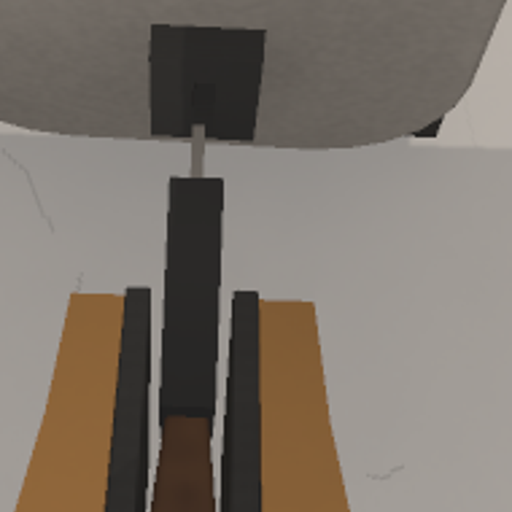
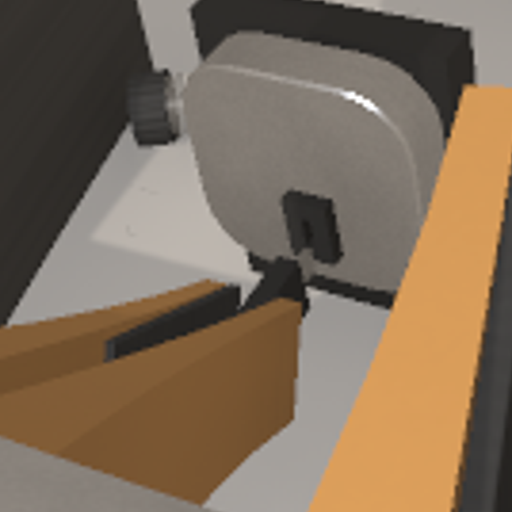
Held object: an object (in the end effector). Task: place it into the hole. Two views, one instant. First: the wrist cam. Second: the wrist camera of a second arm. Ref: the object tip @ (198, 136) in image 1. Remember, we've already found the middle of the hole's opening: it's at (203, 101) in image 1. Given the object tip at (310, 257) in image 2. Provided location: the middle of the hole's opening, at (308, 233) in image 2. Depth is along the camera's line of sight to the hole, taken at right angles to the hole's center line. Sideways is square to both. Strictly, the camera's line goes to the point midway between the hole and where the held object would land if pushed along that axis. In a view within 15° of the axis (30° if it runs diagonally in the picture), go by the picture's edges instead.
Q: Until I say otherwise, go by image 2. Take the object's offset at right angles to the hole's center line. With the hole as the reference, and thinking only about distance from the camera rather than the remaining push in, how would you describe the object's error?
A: Further from the camera than the target
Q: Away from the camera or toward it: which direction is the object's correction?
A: Toward the camera.
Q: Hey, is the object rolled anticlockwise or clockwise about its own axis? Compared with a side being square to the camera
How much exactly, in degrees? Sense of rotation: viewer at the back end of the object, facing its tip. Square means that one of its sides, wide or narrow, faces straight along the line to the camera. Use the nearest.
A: Unclear from this view: probably between 7 degrees clockwise and 43 degrees anticlockwise. A closer look or another angle would help.
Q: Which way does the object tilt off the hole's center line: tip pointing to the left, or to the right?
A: left
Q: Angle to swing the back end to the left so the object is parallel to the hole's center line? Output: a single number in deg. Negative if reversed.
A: 3
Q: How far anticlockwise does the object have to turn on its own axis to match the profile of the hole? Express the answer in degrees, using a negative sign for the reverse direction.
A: 0
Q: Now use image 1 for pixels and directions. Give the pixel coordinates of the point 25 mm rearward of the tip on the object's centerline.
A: (184, 484)
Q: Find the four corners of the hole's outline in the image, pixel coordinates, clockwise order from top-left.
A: (193, 82), (216, 84), (213, 119), (192, 118)
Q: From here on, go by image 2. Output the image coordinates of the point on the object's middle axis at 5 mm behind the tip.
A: (294, 280)
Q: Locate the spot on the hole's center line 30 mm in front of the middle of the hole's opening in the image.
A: (196, 375)
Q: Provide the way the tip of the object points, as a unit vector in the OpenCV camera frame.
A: [0.34, -0.65, 0.68]
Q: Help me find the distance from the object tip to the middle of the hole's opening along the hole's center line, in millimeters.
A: 0.2 mm
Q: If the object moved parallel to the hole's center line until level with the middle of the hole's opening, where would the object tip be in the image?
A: (311, 256)
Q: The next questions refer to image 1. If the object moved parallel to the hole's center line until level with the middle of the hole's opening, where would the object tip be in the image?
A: (198, 133)
